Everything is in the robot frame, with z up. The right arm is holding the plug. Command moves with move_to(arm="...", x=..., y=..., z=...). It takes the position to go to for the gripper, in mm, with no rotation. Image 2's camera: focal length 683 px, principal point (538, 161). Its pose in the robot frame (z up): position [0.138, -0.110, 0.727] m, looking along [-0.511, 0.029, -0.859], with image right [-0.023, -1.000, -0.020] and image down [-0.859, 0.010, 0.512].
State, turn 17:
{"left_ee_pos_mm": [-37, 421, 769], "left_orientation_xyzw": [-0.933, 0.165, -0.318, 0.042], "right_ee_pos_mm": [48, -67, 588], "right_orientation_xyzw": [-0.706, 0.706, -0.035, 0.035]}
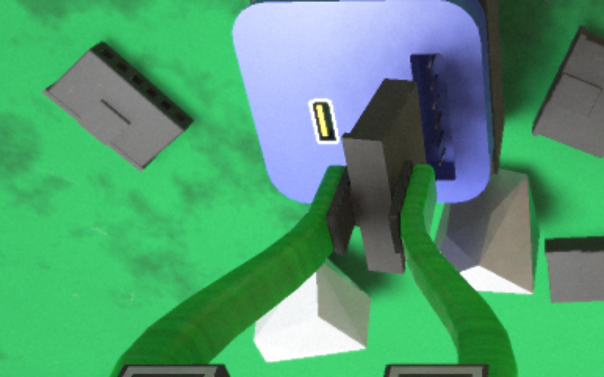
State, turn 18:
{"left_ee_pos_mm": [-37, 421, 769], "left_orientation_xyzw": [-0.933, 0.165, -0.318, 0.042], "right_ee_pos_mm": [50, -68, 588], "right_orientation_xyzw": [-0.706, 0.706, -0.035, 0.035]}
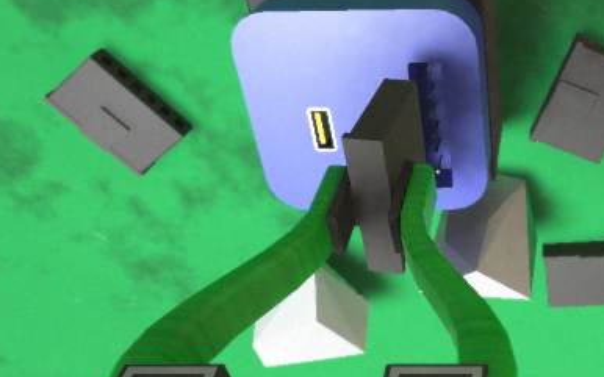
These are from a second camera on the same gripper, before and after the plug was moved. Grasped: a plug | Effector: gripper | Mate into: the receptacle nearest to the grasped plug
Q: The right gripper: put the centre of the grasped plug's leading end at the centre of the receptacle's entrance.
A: move_to(arm="right", x=48, y=-72, z=575)

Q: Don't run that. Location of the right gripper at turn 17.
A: [48, -67, 588]

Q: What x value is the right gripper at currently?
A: 50

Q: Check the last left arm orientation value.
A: [-0.933, 0.165, -0.318, 0.042]
